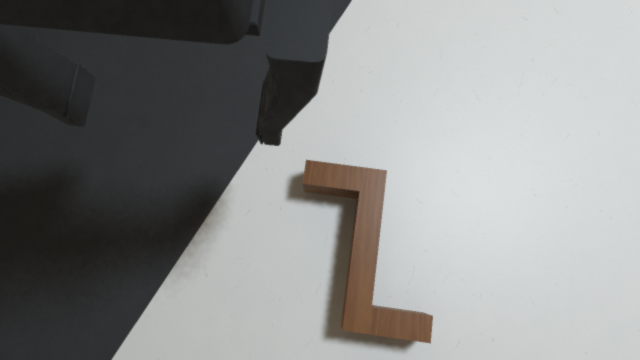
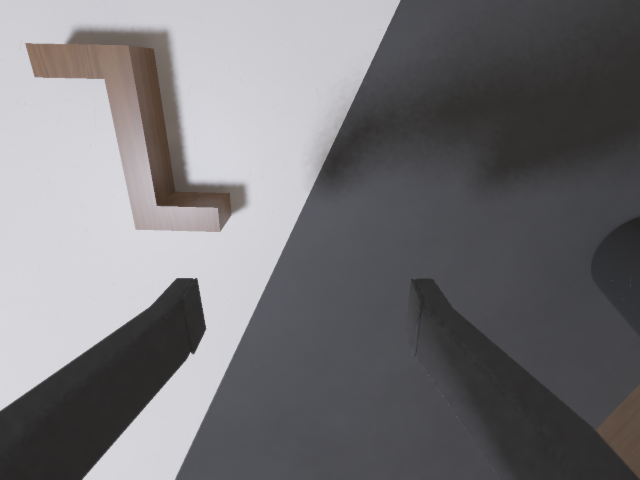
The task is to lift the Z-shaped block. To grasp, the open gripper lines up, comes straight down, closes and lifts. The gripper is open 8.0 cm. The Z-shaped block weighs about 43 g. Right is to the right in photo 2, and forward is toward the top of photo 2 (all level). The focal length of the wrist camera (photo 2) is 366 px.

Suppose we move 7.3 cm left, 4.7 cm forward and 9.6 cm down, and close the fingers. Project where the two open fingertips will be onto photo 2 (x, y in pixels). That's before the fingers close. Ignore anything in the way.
[119, 139] and [256, 138]

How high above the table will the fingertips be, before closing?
1.0 cm

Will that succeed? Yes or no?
Yes
